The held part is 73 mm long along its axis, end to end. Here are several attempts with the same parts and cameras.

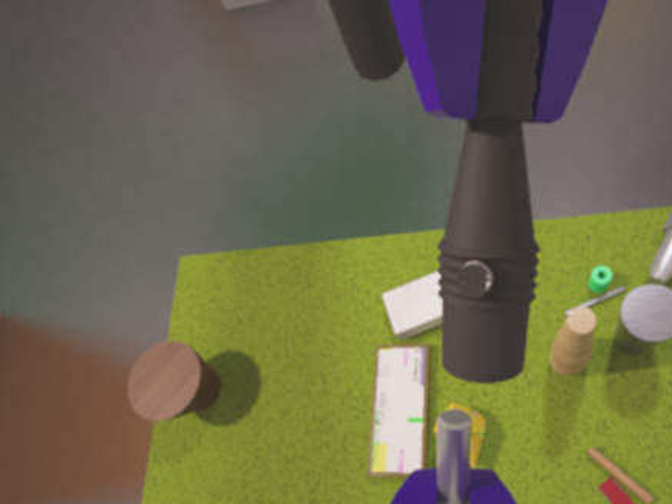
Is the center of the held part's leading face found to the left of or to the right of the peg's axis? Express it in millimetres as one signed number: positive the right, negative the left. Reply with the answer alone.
6.3
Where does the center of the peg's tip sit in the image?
(454, 416)
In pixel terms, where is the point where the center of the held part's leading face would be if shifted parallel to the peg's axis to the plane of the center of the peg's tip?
(480, 403)

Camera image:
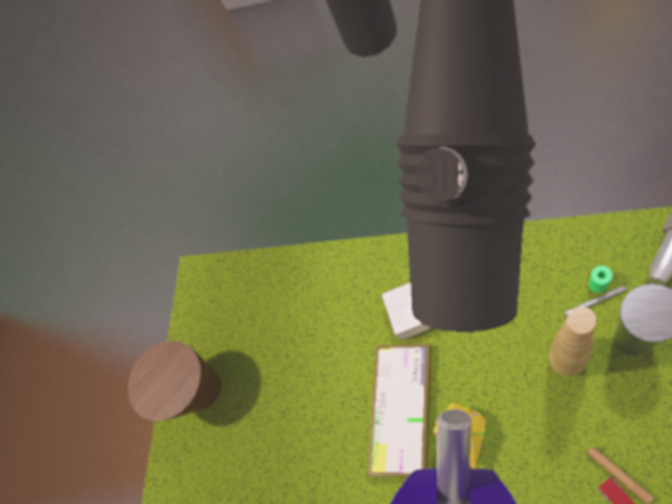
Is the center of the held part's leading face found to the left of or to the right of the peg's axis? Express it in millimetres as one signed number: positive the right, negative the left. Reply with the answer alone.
1.5
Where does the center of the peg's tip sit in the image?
(454, 416)
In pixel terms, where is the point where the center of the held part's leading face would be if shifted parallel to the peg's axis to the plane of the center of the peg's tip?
(460, 441)

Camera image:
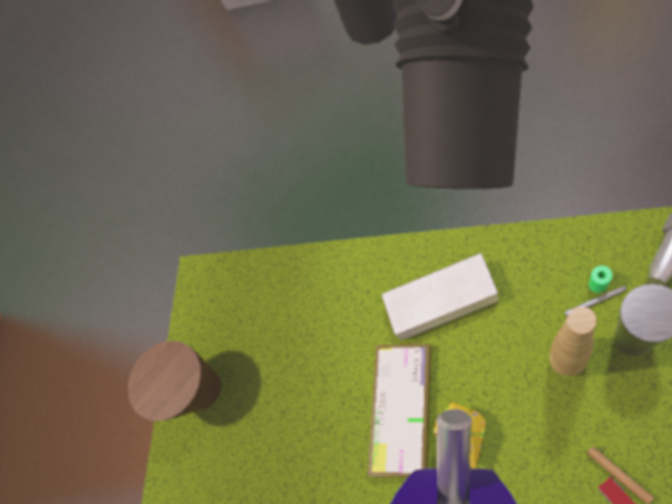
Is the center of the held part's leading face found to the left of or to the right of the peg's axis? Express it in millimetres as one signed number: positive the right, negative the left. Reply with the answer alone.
0.0
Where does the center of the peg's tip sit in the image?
(454, 416)
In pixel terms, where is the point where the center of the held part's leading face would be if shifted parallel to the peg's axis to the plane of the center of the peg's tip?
(454, 416)

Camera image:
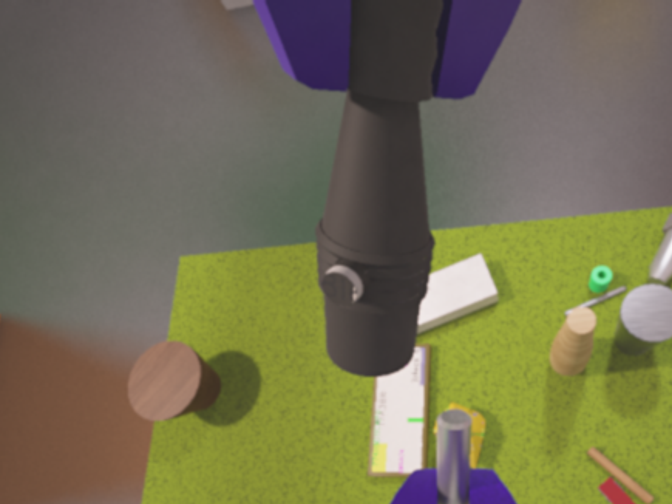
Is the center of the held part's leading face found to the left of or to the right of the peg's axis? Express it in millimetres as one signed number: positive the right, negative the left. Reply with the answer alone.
-18.8
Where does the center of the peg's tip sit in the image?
(454, 416)
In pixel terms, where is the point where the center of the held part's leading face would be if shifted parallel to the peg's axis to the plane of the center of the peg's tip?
(376, 408)

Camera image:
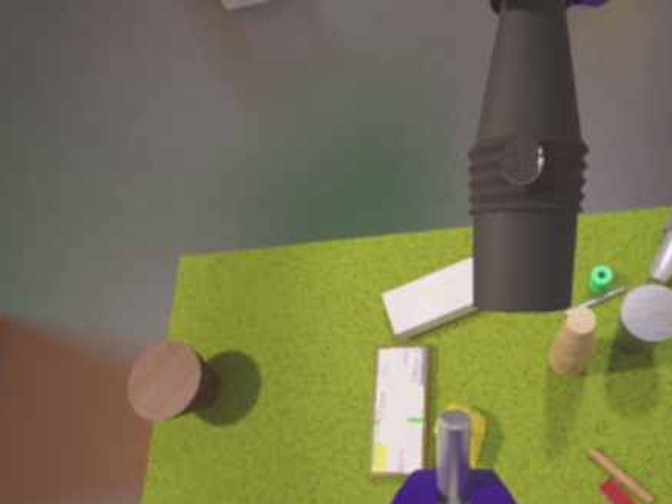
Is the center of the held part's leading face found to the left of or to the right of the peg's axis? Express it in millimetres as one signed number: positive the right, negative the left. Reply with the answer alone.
13.0
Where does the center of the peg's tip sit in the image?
(454, 416)
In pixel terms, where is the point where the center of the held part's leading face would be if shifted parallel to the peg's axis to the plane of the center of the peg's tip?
(509, 425)

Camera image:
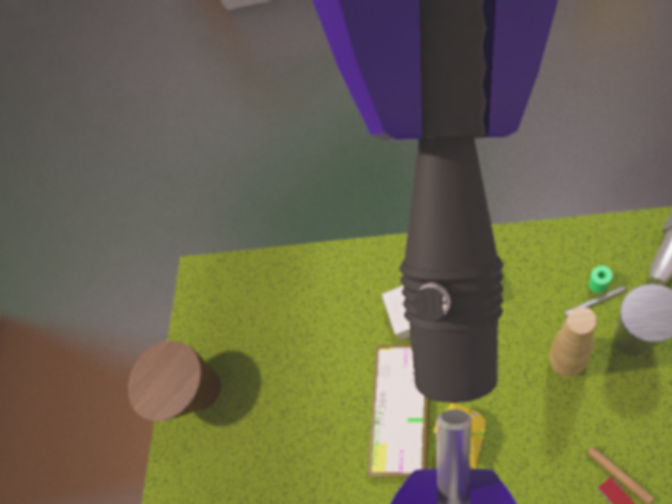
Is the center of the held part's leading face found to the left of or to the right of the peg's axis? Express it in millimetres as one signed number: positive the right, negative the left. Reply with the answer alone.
0.1
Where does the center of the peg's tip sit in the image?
(454, 416)
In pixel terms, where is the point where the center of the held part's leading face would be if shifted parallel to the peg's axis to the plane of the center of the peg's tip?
(455, 410)

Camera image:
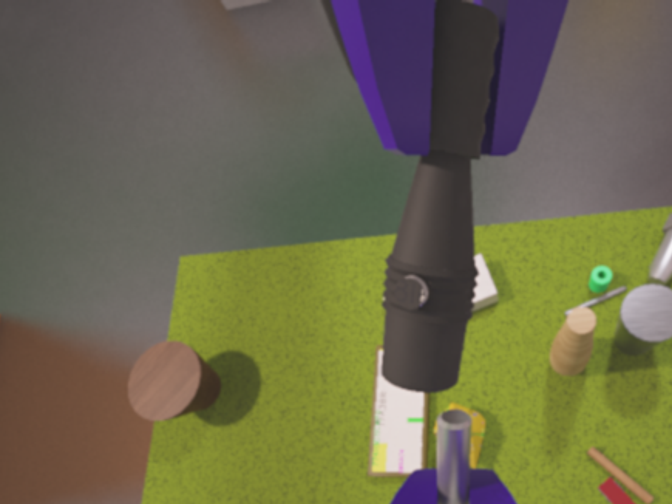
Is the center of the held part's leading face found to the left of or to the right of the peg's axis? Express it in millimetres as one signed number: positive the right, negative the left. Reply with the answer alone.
-8.6
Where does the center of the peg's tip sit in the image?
(454, 416)
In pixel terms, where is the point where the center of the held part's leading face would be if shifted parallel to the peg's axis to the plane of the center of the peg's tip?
(420, 395)

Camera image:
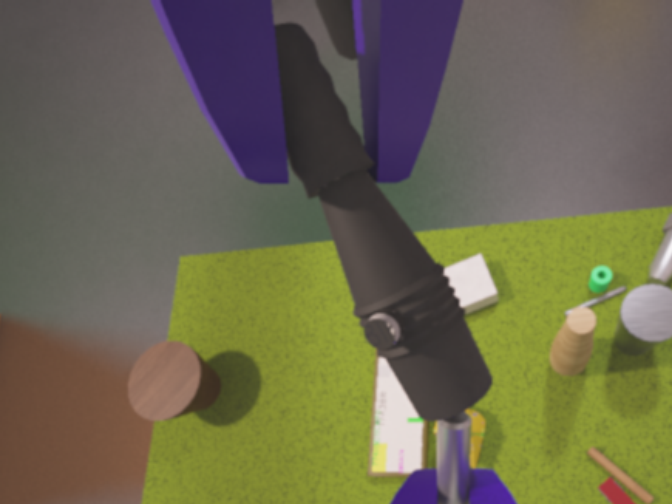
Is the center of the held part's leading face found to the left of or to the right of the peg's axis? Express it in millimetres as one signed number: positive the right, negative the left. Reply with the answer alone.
-0.1
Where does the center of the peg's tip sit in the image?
(454, 416)
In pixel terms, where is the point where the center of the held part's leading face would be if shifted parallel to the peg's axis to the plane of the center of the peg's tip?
(454, 416)
